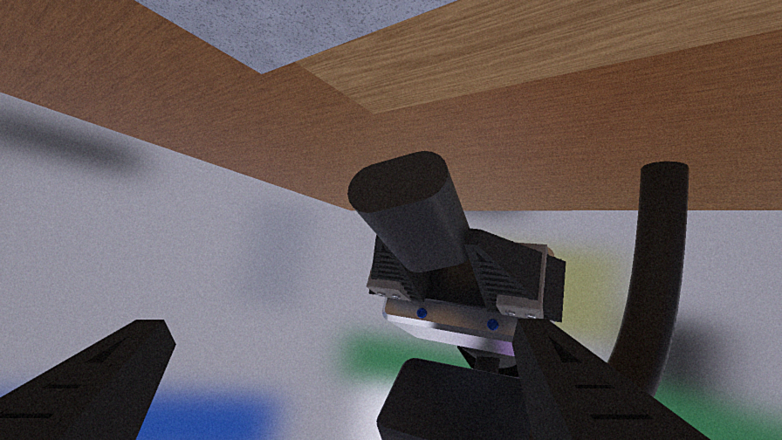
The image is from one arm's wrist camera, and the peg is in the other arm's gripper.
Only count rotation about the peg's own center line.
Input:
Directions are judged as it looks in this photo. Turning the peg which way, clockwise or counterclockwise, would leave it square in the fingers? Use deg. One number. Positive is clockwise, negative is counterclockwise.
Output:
19.3

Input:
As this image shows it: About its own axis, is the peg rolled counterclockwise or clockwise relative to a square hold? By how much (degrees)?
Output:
counterclockwise, 19.3°
